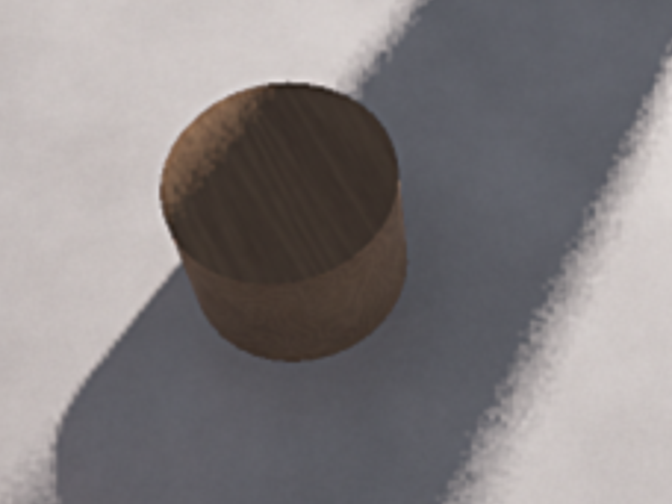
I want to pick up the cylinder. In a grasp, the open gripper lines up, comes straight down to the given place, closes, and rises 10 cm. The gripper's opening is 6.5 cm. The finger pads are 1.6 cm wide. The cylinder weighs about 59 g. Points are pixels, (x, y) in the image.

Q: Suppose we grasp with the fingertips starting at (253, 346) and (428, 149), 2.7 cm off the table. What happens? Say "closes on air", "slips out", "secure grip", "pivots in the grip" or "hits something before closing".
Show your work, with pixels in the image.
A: Way in: clear.
The fingers overlap it by 1.4 cm from their tips.
Width at the pads: 5.1 cm
Once gripped, the pads press on it about 15° from head-on.
Weight: about 59 g
Center of mass: (290, 223), 1.7 cm horizontally from the middle of where it's gripped
The pads can hold that.
Answer: secure grip
